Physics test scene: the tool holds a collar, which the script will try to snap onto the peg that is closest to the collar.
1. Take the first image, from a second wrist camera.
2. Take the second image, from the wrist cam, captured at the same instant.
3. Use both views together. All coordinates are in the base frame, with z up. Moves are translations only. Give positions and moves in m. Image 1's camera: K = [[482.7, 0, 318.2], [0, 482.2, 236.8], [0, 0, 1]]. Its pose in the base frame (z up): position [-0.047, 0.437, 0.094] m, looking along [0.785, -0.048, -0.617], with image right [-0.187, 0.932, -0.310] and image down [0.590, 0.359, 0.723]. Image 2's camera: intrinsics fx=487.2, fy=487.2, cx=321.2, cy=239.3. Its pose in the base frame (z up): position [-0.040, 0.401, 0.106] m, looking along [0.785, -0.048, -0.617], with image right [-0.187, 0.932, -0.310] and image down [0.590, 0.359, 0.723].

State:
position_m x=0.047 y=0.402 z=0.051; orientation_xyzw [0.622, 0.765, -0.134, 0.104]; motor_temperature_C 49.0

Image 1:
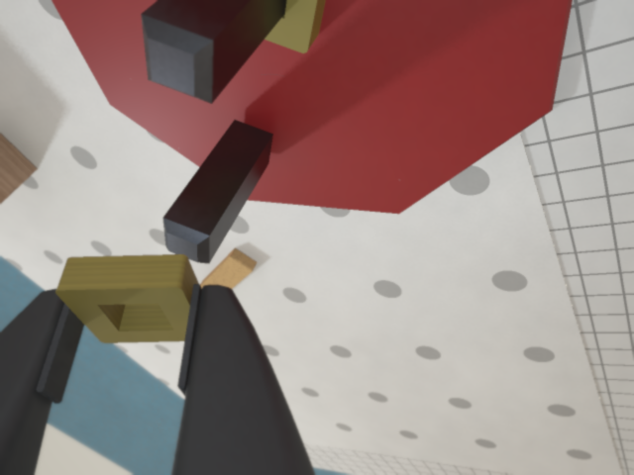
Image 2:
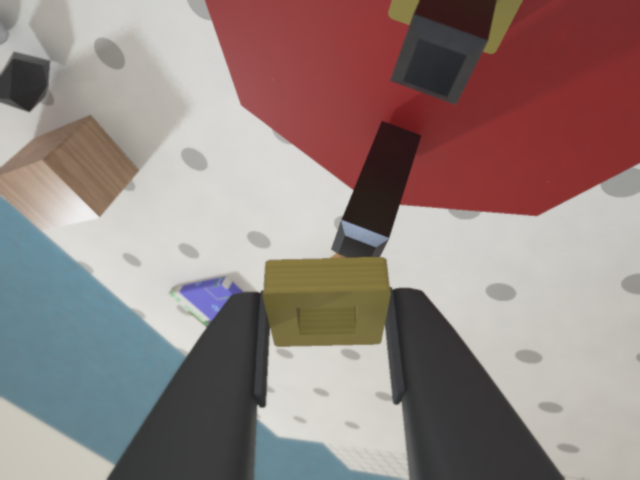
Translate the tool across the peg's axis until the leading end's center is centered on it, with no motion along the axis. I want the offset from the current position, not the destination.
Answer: x=-0.002 y=0.003 z=0.000
